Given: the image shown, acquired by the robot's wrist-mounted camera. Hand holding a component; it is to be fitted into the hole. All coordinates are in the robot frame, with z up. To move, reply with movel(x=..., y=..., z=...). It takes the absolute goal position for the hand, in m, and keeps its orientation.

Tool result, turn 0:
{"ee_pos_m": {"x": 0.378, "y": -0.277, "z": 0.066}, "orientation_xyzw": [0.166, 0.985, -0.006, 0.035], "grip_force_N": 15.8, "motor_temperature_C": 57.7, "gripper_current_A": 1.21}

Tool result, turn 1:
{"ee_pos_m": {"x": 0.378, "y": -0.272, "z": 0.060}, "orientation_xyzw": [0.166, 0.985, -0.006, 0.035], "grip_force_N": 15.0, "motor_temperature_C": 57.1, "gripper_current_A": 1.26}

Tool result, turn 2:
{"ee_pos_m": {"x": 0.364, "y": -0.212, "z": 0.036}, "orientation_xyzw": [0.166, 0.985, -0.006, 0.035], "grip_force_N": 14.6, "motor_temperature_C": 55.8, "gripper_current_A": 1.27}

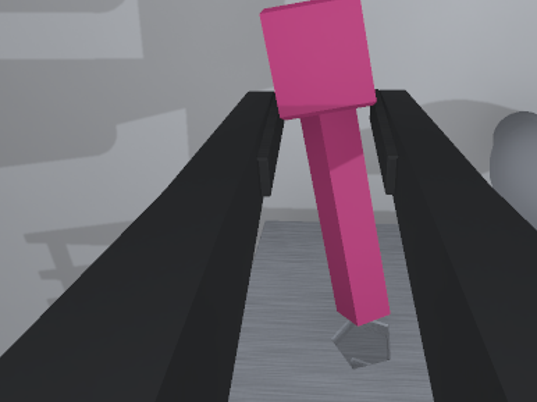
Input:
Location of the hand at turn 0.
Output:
{"x": 0.378, "y": -0.277, "z": 0.066}
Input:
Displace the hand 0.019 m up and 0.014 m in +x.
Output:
movel(x=0.378, y=-0.212, z=0.055)
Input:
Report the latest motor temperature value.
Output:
55.8 C
